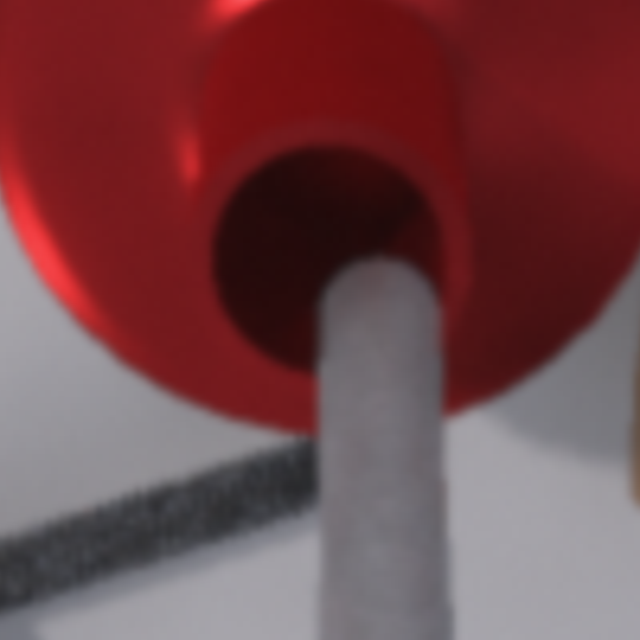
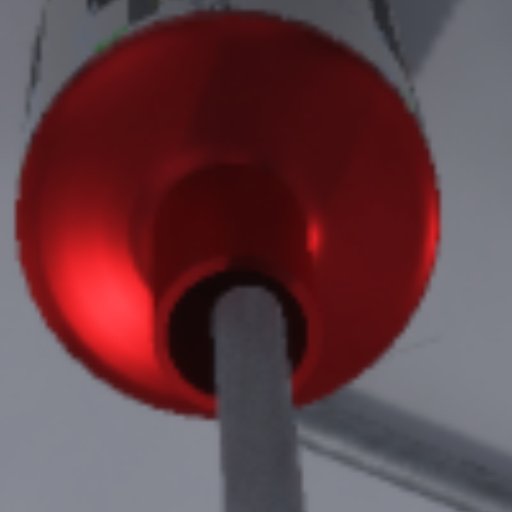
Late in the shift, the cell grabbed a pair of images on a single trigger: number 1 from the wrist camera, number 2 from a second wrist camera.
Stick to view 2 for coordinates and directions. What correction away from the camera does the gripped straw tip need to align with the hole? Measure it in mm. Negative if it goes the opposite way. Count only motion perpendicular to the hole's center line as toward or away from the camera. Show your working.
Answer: View 2: tip at (247, 318), hole at (237, 335)
View 1: tip at (380, 317), hole at (329, 262)
Let g be the gap along the axis, d the offset away from view 2's camera, and s the offset to the right in view 2
s ≈ 1.4 mm
In view 2 it looks -1.9 mm out along the axis: 0.4 g + 0.92 d - 0.01 s = -1.9
In view 1 it looks 3.6 mm across the axis (right is positive): -0.98 d - 0.19 s = 3.6
Solving: g = 4.4 mm, d = -3.9 mm
So: +3.9
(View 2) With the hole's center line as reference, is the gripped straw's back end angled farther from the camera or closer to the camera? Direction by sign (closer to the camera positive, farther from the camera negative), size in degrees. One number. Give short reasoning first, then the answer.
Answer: If it were straight, the gripped straw would be seen about 23° from end-on
It's seen about 23° from end-on
Its back end leans 23 - 23 = 0°
So: 0
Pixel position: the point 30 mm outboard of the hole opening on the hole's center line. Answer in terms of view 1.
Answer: (326, 430)
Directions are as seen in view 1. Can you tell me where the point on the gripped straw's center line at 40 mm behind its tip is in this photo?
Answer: (384, 559)
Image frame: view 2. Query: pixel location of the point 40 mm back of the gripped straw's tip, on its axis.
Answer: (261, 473)
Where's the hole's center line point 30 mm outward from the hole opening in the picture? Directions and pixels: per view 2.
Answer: (245, 448)
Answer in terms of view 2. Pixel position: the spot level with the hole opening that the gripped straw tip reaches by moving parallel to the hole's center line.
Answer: (246, 303)
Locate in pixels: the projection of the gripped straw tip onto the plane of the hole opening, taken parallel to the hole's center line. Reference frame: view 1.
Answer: (379, 294)
